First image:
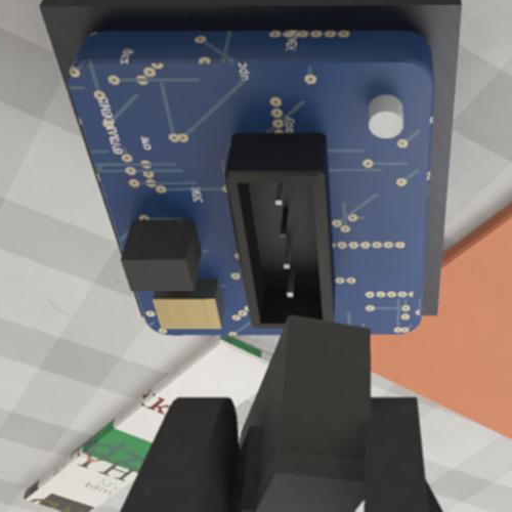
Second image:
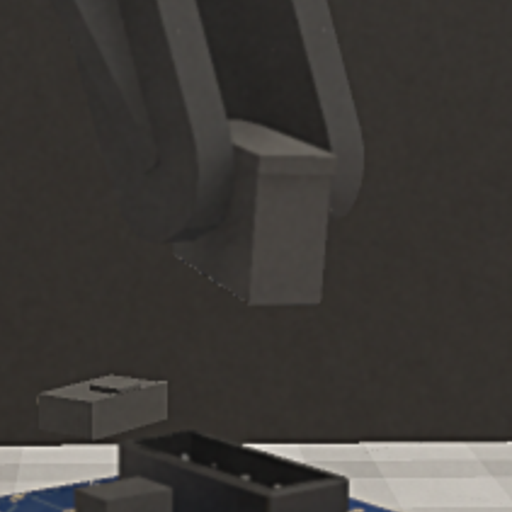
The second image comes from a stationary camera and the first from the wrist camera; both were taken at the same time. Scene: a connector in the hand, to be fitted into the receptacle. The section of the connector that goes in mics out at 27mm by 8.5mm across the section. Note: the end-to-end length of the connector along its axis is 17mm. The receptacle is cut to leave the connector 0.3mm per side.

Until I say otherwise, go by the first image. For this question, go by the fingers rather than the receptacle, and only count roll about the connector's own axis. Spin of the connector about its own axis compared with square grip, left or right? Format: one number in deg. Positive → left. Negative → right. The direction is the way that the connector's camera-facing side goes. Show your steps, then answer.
Across its leading end, its midline runs from (262, 378) to (336, 388)
Square in the fingers, that would run from (261, 383) to (337, 382)
So it's rolled about 17° right
Answer: -17
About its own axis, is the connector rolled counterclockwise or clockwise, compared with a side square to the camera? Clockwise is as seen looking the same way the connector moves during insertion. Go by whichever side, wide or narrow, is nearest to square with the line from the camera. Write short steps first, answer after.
Across its leading end, its midline runs from (262, 378) to (336, 388)
Square to the camera, that would run from (261, 381) to (337, 384)
So it's rolled about 12° clockwise
Answer: clockwise
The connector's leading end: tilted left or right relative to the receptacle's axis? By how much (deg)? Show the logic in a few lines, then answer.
Leading end at (299, 383)
10 mm back along its center line: (294, 469)
If it were straight, that would be at (293, 465)
The difference has a component of 1.8 px right
At about 9.64 px/mm, that's 1.8 / 9.64 = 0.2 mm
Its back end leans asin(0.2 / 10) = 1° that way, so its leading end points left
Answer: left, 1 deg
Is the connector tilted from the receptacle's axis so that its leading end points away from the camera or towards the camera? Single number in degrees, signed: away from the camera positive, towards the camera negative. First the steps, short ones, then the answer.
Leading end at (299, 383)
10 mm back along its center line: (294, 469)
If it were straight, that would be at (293, 465)
The difference has a component of 3.9 px away from the camera
At about 4.73 px/mm, that's 3.9 / 4.73 = 0.8 mm
Its back end leans asin(0.8 / 10) = 5° that way, so its leading end points towards the camera
Answer: -5
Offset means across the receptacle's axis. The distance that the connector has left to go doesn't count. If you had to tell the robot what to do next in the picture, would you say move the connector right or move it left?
I'd say move it left.
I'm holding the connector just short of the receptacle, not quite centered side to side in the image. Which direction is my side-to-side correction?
Leftward.
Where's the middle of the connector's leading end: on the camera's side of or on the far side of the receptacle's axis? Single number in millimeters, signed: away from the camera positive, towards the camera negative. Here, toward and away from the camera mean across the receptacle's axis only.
-2.7
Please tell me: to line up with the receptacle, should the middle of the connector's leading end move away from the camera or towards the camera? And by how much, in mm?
away, 2.7 mm
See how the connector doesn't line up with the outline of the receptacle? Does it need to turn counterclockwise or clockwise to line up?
counterclockwise
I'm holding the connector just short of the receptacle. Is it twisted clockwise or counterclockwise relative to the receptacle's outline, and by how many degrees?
Clockwise, 17 degrees.
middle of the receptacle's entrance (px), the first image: (283, 259)
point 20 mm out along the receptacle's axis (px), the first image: (270, 389)
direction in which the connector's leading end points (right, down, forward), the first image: [-0.01, -0.76, 0.64]
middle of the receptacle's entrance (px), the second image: (229, 458)
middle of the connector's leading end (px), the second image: (242, 279)
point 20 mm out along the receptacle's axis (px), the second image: (230, 289)
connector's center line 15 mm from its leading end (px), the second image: (251, 151)
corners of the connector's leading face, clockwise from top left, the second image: (172, 256), (237, 255), (320, 305), (249, 306)
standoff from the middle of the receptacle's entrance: 20.7 mm
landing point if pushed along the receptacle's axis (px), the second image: (241, 450)
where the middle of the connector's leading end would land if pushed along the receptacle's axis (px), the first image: (309, 248)
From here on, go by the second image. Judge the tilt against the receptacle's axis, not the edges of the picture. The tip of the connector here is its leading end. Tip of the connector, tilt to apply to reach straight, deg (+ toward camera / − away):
4°
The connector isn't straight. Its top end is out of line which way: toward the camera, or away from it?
toward
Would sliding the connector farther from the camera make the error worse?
Yes
